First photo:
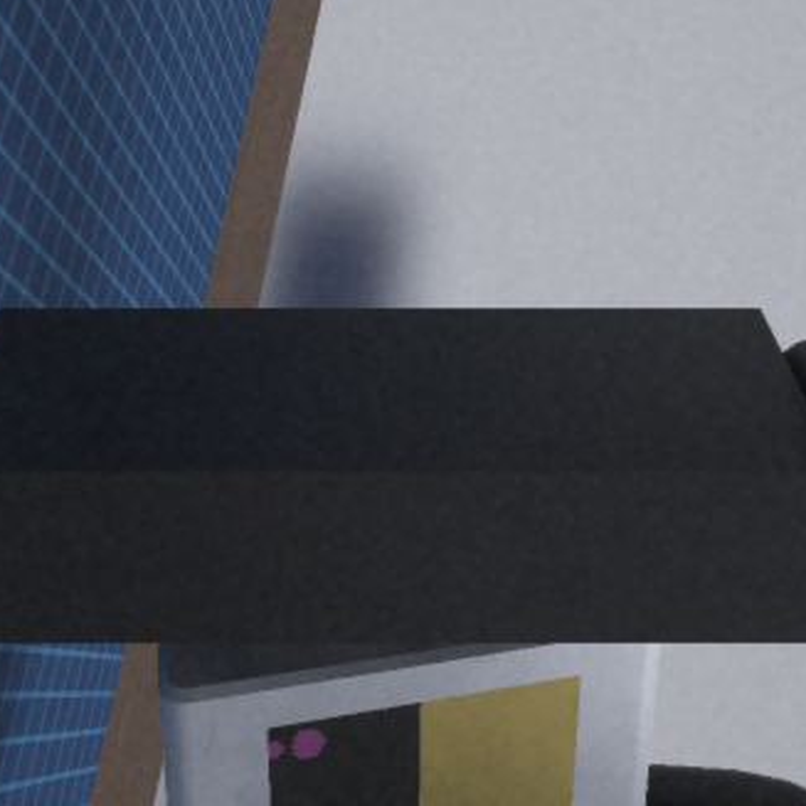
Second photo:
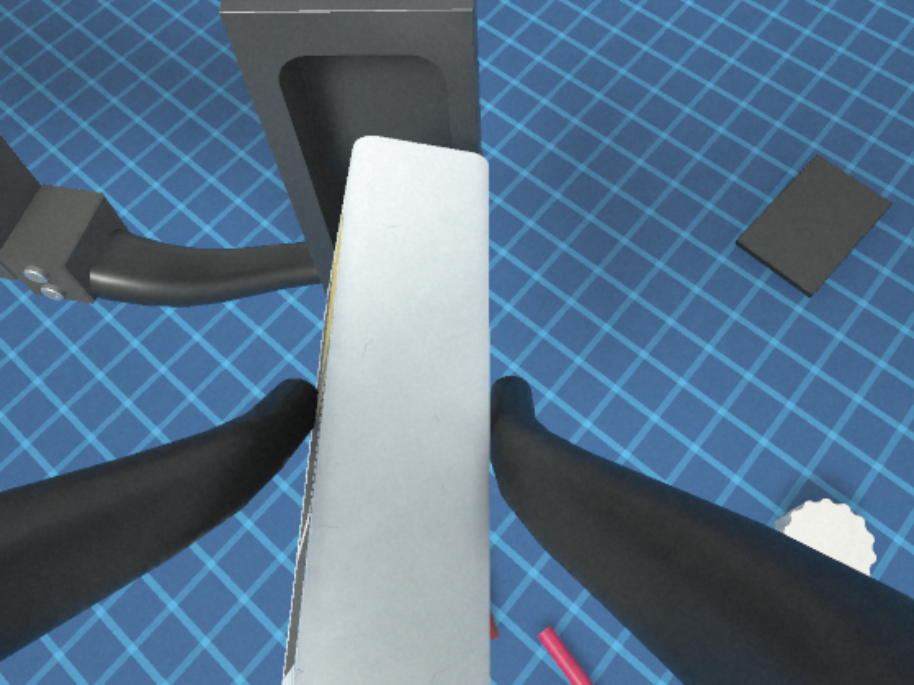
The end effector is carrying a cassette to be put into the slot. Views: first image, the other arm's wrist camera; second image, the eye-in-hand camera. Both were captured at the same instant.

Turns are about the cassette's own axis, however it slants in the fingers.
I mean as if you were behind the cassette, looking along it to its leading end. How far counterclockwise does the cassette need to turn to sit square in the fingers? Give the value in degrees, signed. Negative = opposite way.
16
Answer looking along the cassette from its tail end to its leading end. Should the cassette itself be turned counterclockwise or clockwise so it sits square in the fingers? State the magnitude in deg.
16 degrees counterclockwise
